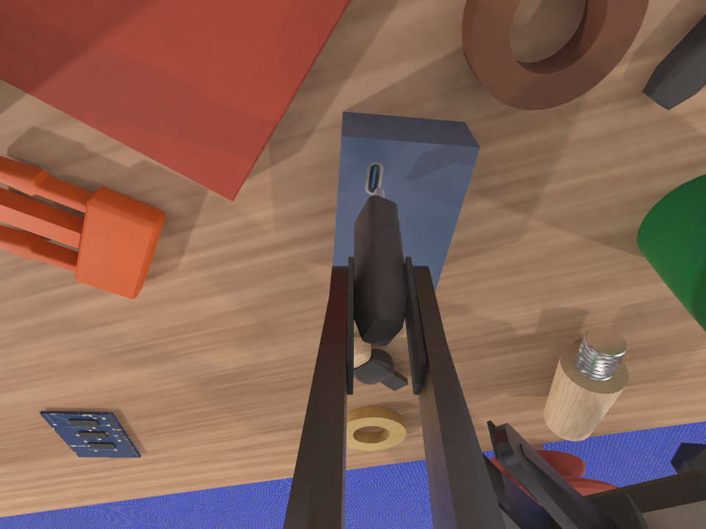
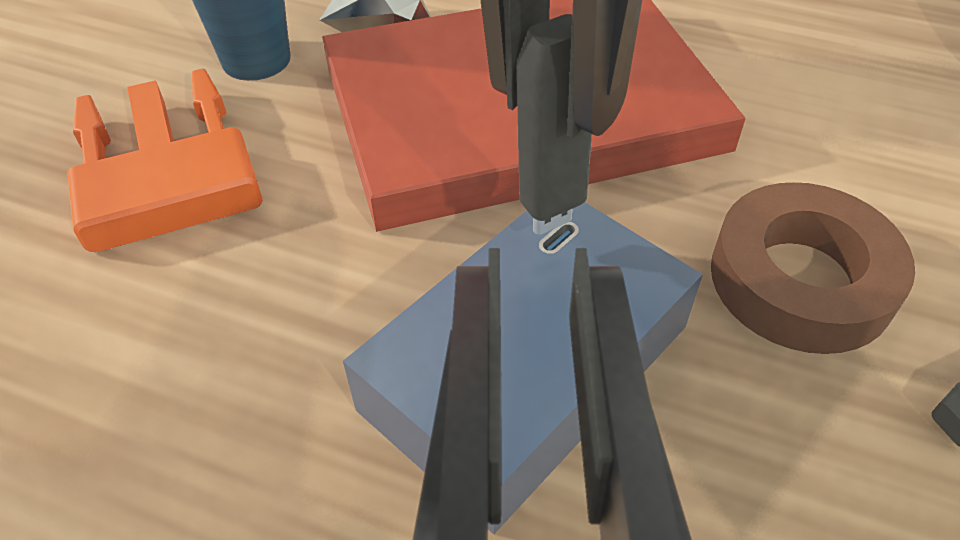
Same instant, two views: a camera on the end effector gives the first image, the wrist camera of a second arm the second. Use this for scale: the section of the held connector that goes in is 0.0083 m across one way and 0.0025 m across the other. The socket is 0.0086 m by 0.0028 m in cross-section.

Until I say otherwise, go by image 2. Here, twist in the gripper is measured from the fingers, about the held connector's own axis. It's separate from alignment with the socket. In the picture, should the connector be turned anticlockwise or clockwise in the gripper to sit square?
anticlockwise
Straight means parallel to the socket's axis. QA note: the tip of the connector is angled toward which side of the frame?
Right
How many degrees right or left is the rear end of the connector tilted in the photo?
2° left.
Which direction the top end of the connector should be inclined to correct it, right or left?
It should be inclined to the right.
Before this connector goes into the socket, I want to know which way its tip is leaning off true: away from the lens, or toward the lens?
Away from the lens
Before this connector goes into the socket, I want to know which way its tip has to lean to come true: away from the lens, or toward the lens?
Toward the lens
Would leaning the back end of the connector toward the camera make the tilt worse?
Yes
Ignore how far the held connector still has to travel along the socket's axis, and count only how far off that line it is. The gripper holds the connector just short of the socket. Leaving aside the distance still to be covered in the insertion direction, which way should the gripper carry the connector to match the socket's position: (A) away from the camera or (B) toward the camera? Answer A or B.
A
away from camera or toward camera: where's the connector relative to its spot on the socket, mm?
toward camera, 2.3 mm
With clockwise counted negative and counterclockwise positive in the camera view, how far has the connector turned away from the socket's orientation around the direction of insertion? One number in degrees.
-20°
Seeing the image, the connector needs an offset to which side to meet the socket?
The right
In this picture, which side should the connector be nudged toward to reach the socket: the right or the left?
It should be nudged toward the right.
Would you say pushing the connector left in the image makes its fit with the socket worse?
Yes
